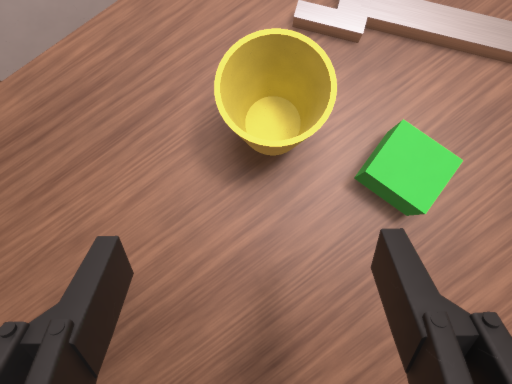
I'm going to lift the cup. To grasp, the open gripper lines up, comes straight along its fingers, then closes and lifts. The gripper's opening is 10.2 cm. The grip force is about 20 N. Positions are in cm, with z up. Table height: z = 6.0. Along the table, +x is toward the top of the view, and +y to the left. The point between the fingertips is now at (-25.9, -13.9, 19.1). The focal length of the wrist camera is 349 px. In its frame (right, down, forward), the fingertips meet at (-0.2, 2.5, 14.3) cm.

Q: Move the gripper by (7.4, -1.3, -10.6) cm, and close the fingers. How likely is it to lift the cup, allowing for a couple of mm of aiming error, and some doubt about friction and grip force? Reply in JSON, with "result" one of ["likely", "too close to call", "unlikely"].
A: {"result": "too close to call"}

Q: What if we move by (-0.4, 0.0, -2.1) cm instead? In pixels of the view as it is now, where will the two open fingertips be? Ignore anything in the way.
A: (143, 260) and (361, 255)

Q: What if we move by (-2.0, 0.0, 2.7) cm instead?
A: (92, 321) and (403, 315)

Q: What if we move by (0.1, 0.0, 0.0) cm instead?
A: (127, 252) and (375, 246)

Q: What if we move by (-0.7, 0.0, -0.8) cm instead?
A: (133, 271) and (369, 266)
